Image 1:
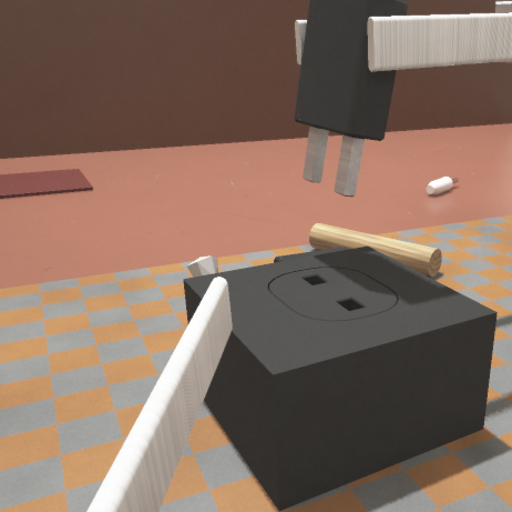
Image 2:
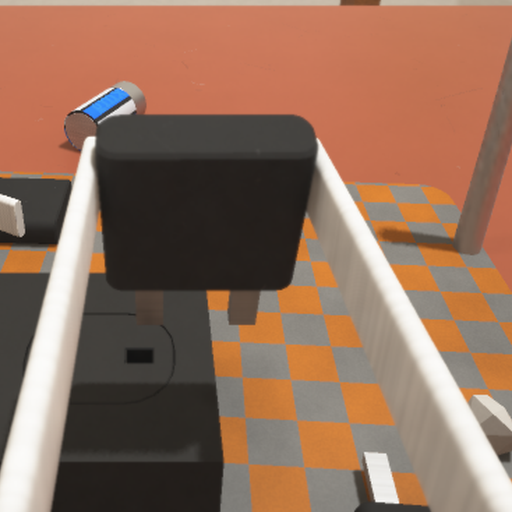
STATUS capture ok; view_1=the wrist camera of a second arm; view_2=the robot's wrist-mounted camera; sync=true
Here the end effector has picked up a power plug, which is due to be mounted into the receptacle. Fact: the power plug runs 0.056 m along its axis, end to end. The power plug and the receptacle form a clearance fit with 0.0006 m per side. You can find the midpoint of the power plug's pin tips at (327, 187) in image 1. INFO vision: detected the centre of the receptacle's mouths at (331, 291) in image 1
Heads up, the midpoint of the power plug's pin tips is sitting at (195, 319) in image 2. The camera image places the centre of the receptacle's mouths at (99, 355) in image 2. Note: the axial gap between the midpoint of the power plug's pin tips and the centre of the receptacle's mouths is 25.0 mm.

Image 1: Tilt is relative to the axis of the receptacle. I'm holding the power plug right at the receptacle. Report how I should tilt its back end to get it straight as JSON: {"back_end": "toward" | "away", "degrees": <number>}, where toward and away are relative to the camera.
{"back_end": "toward", "degrees": 4.9}
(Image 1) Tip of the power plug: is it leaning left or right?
Left.
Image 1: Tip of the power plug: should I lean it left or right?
Right.
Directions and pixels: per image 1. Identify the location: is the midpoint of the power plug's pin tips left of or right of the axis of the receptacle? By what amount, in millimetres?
left, 1.3 mm
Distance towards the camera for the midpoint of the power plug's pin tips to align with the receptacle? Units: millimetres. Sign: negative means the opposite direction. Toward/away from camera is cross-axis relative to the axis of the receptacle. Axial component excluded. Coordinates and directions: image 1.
28.0
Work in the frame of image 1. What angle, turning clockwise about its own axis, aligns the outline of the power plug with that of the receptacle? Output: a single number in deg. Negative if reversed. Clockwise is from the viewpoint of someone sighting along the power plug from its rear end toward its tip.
0.0
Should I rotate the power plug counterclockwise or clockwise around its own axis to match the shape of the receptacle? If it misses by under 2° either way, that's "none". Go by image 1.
none
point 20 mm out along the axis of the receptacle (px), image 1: (331, 226)
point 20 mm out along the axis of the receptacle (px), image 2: (96, 300)
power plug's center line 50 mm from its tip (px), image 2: (204, 159)
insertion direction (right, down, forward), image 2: [0.00, 0.87, 0.49]
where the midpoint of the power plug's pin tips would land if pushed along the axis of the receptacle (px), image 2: (192, 391)
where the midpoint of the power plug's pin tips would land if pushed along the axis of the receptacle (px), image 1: (327, 259)
